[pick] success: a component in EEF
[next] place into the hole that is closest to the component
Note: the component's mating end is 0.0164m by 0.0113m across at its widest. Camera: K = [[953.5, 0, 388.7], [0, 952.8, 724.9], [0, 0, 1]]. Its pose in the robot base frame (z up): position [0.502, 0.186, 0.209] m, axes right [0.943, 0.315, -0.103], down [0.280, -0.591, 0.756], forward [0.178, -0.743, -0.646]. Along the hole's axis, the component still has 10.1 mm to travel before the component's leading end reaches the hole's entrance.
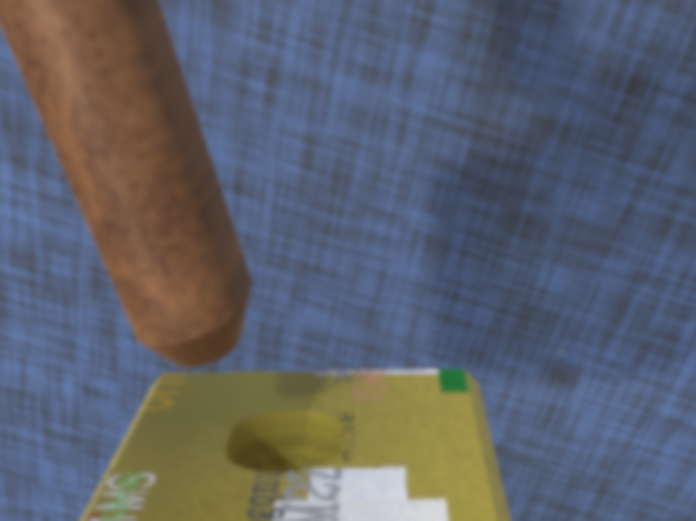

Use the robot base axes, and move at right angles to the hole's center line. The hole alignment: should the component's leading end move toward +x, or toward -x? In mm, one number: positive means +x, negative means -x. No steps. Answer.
7
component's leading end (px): [209, 344]
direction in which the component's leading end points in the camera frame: [0.24, 0.68, 0.69]
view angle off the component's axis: 70°
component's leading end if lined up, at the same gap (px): [278, 344]
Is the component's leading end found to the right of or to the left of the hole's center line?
left
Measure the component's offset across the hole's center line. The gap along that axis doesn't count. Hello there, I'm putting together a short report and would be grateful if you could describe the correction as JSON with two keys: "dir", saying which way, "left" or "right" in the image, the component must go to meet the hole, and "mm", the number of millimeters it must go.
{"dir": "right", "mm": 7}
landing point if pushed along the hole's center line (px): [221, 439]
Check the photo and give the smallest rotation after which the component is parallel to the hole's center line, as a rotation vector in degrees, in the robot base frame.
[-7, -5, -12]
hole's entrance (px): [285, 439]
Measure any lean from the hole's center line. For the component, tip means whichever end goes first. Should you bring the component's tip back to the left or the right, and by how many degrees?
The left, 14°
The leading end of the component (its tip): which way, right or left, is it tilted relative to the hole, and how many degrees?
Right, 14°
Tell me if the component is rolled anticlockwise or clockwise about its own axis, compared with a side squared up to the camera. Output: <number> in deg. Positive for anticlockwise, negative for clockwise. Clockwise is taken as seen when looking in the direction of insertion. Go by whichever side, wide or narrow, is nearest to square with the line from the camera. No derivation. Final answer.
-20
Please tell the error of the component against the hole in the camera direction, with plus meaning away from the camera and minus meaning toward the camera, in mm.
+1 mm
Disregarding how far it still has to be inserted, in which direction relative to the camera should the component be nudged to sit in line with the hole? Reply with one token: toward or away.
toward
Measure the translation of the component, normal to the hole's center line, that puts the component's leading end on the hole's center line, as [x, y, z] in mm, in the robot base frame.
[6.8, 2.4, -0.6]
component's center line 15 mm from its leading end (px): [150, 191]
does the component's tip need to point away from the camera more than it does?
no
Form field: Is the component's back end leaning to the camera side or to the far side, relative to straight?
The back end leans 5° to the camera side.
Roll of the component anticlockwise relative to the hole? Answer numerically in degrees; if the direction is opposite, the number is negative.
-6
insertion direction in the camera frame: [0.01, 0.78, 0.62]
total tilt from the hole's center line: 15°
